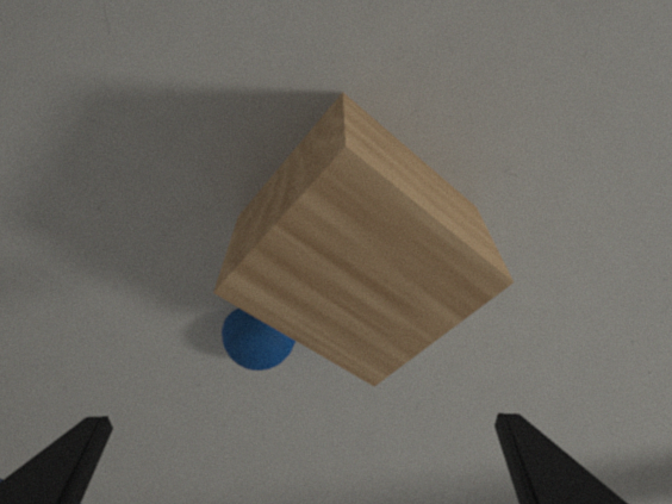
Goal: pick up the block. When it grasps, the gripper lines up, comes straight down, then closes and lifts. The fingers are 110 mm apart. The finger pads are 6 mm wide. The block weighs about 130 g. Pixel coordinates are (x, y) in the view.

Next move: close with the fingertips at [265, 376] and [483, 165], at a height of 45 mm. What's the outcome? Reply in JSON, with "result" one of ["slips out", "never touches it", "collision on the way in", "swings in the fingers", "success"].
{"result": "success"}
